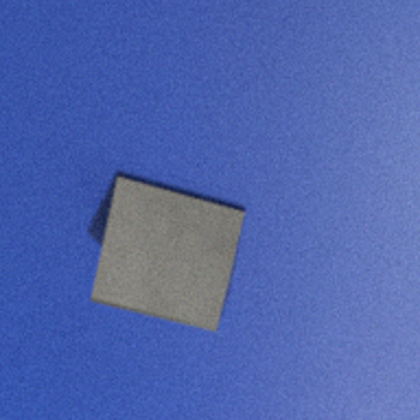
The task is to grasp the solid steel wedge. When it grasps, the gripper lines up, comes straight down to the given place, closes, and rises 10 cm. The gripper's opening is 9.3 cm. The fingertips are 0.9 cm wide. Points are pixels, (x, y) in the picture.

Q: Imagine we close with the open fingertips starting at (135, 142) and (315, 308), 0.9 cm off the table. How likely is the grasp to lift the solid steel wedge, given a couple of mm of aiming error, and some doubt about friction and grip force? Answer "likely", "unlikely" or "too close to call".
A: unlikely
